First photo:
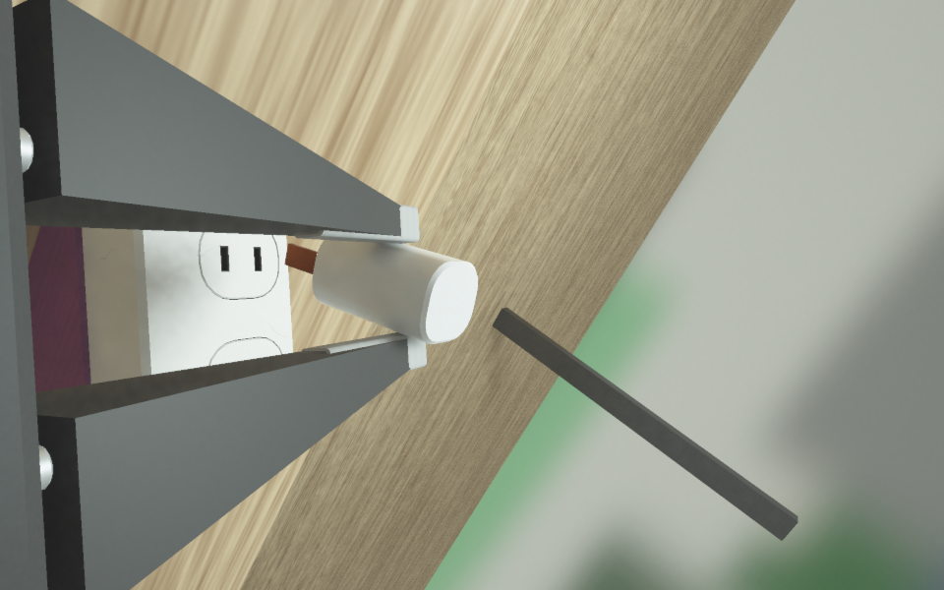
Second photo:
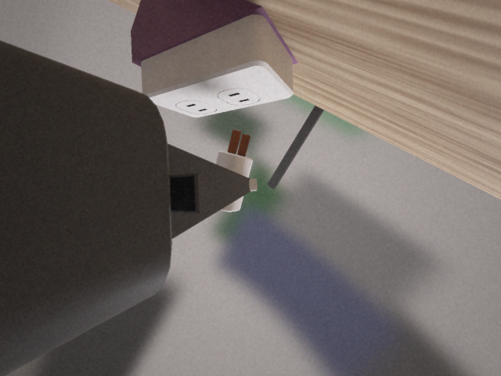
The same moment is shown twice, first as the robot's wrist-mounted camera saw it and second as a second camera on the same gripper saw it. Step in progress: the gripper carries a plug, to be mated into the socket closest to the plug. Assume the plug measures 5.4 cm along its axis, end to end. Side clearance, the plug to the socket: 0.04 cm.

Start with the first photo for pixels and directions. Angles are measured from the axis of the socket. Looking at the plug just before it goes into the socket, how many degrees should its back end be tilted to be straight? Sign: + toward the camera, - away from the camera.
-5°
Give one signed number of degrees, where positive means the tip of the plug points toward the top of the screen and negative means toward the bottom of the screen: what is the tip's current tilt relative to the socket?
17
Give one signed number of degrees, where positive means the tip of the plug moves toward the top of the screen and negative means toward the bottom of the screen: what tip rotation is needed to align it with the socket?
-17
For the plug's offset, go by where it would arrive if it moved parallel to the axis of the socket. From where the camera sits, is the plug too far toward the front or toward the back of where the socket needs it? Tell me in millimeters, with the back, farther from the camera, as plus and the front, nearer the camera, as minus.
+2 mm
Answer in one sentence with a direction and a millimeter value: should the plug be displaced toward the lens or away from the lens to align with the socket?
It should be displaced 2 mm toward the lens.
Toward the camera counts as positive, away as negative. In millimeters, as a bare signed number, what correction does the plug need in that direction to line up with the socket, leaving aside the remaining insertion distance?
2
